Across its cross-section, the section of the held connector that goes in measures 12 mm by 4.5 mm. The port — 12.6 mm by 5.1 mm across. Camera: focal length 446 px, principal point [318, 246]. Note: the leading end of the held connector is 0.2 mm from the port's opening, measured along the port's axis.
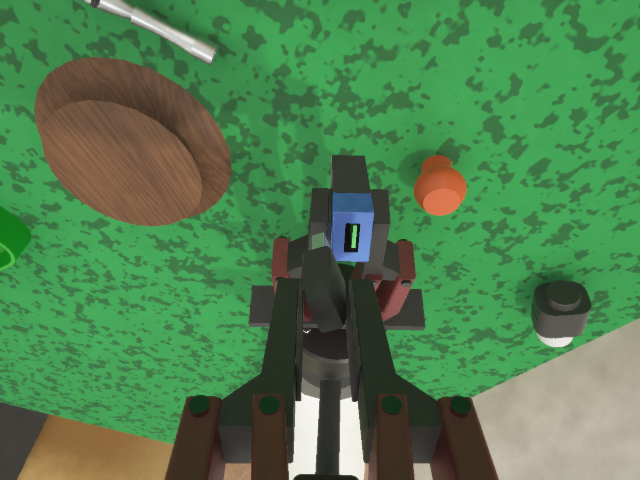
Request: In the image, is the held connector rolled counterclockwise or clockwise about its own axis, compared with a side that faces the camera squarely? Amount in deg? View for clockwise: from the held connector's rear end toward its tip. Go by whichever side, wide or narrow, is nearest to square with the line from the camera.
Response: counterclockwise, 18°
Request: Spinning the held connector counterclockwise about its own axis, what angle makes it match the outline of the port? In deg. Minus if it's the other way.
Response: -21
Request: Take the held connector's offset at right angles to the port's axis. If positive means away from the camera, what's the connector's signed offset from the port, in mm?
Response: +2.9 mm
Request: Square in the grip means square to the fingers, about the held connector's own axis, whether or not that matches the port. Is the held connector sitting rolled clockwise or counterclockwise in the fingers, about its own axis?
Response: counterclockwise
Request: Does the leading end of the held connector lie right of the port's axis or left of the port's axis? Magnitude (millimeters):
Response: left, 10.1 mm
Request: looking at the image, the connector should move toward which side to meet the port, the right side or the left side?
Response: the right side
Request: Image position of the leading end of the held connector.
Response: [323, 246]
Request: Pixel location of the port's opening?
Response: [351, 238]
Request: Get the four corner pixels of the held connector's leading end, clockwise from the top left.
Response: [311, 235], [323, 231], [334, 257], [322, 260]
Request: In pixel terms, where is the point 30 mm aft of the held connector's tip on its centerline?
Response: [325, 306]
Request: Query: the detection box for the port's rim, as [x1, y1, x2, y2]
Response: [343, 223, 360, 252]
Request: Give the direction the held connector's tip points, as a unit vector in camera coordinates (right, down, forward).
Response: [-0.01, -0.60, 0.80]
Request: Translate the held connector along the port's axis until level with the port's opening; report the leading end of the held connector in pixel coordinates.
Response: [323, 246]
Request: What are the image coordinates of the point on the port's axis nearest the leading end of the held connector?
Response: [351, 238]
